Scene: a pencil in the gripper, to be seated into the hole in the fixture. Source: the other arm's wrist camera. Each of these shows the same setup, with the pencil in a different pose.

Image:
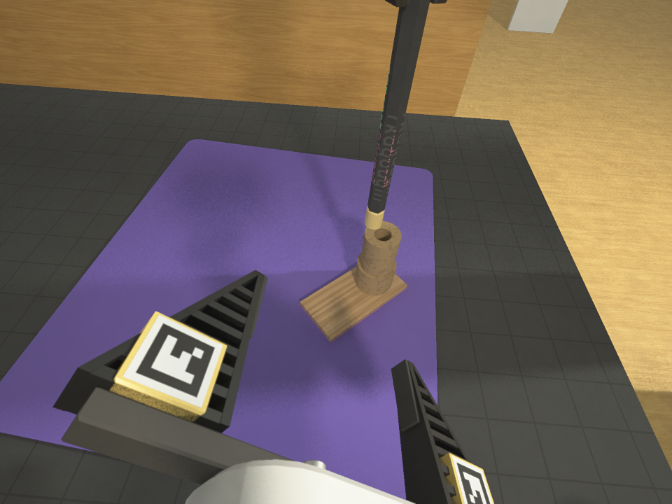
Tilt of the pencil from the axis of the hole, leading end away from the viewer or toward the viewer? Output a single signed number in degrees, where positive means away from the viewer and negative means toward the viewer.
1

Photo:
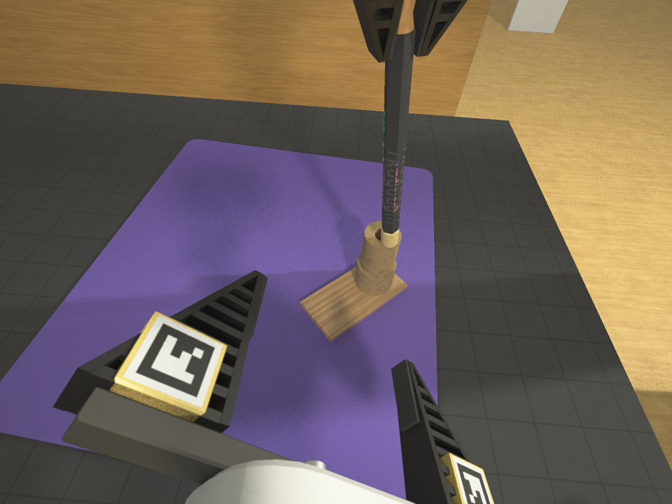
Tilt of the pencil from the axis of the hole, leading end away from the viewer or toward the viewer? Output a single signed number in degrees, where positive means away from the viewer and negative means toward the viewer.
7

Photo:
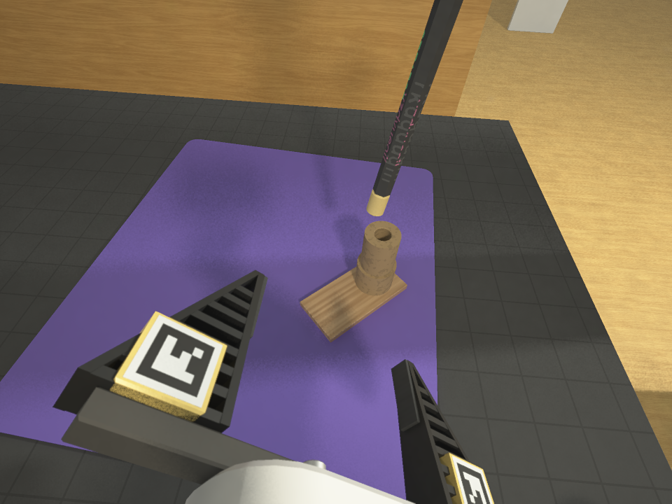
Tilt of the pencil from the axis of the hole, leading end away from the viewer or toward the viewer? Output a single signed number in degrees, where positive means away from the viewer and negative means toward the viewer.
-7

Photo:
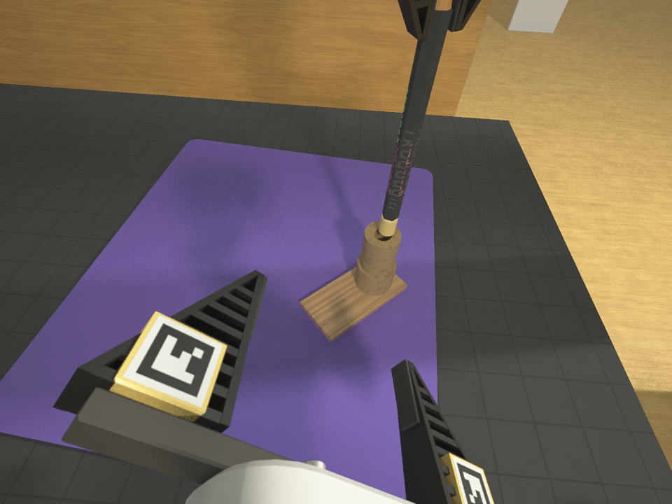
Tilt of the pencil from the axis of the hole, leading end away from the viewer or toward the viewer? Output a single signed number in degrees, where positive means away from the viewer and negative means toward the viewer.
0

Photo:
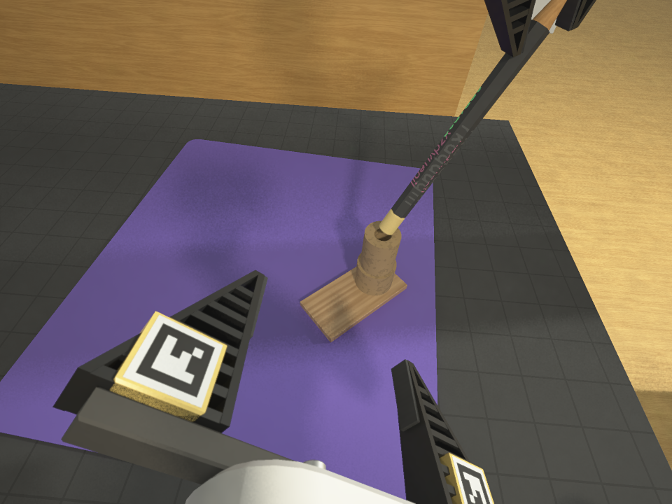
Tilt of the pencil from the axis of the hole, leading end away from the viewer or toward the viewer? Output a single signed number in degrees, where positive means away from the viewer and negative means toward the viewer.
-18

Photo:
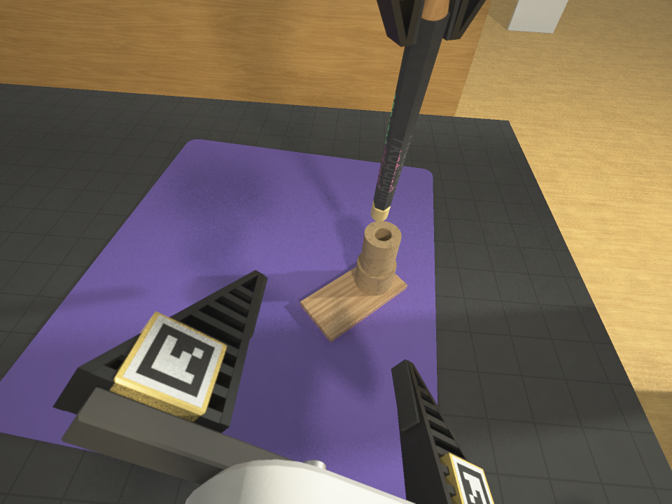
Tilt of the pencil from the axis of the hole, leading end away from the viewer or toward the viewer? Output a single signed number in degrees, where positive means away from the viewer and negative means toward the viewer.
19

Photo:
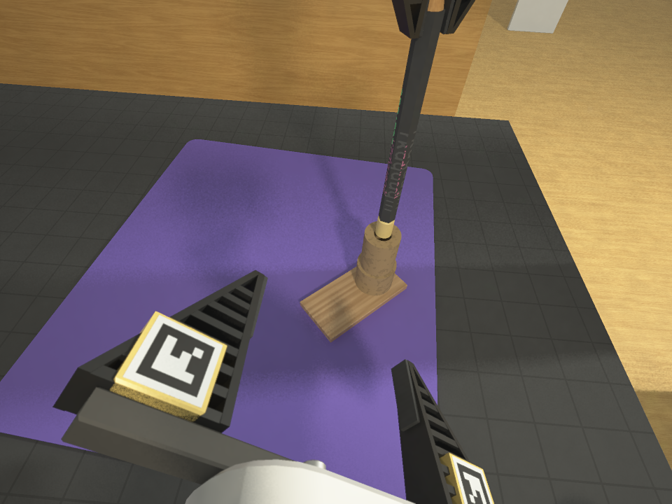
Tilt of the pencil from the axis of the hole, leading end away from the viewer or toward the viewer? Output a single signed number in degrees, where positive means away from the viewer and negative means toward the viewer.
0
